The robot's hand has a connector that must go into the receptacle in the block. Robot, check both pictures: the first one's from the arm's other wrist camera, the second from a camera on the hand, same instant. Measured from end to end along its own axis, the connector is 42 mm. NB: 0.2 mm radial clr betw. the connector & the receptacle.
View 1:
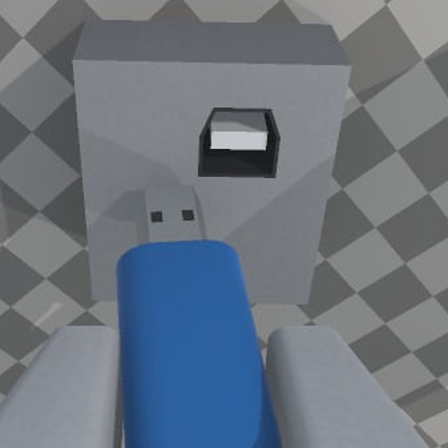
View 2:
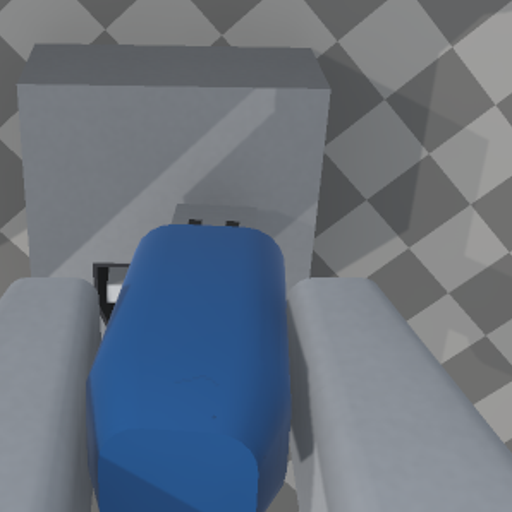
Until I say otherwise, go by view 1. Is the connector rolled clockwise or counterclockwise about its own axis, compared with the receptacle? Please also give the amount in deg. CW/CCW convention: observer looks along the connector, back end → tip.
Counterclockwise, 1°

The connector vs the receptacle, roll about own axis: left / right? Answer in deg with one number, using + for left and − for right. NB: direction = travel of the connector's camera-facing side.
1

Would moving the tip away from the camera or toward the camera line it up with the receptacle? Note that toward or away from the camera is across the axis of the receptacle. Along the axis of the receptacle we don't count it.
Toward

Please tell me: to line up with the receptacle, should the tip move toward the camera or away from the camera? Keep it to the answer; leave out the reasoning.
Toward

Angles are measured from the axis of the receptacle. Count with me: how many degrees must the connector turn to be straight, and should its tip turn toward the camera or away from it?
8 degrees, away from the camera.

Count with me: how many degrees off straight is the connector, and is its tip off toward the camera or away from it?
8 degrees, toward the camera.

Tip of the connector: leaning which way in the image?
Left

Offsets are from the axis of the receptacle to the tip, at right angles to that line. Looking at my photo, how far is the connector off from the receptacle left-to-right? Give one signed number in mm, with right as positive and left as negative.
-8.7 mm

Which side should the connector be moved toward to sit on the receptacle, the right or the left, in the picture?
right

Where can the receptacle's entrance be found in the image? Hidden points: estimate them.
(239, 143)

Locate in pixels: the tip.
(168, 209)

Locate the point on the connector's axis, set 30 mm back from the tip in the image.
(196, 417)

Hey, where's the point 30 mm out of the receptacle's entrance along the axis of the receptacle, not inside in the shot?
(261, 313)

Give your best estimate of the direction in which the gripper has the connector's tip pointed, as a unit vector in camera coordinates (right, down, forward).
[-0.10, -0.74, 0.66]

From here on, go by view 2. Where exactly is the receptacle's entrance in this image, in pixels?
(136, 297)

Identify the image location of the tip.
(215, 238)

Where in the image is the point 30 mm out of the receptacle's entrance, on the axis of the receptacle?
(125, 502)

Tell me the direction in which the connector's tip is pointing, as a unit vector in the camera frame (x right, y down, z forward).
[0.10, -0.39, 0.92]

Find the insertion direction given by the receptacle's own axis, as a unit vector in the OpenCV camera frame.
[-0.01, -0.51, 0.86]

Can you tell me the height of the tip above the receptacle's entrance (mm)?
1.3 mm

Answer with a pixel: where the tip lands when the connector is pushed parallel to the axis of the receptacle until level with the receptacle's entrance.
(215, 232)

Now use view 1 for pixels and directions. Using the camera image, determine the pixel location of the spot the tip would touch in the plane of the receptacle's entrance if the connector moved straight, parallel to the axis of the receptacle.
(168, 203)

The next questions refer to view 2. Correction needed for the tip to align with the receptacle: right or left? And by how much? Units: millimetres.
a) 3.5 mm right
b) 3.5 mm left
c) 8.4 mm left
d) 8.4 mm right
c
